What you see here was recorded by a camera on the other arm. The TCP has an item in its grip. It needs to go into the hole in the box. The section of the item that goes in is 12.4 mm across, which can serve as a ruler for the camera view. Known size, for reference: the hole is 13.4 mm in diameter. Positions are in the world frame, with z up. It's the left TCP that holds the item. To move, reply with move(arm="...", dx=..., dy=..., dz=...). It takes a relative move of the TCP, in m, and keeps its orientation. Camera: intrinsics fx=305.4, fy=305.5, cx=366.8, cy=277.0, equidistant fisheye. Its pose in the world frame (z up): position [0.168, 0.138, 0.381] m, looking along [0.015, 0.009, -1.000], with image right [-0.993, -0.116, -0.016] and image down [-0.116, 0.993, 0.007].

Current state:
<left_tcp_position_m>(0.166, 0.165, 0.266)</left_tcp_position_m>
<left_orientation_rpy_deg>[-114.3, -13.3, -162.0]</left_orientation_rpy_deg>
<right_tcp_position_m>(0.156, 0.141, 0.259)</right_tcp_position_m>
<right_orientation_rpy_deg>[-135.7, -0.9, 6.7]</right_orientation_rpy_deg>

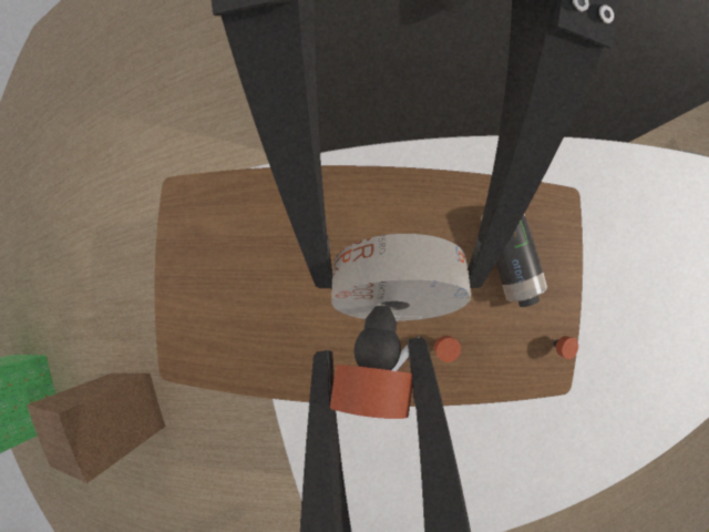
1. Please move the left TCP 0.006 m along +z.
move(arm="left", dx=0.000, dy=0.000, dz=0.006)
